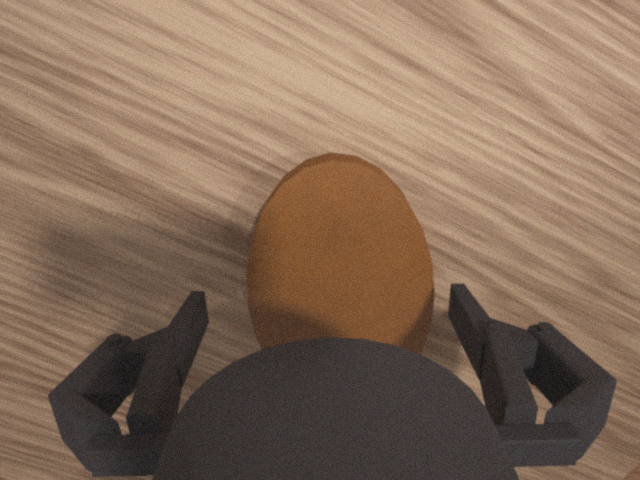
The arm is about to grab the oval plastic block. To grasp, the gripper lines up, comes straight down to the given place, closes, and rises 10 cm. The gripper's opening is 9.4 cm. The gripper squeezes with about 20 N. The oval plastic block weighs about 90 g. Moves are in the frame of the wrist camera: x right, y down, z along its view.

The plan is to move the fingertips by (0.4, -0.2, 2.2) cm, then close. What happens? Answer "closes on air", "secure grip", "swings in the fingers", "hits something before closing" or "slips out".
secure grip

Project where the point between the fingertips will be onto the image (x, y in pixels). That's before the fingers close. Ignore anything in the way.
(334, 291)

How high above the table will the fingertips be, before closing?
0.6 cm
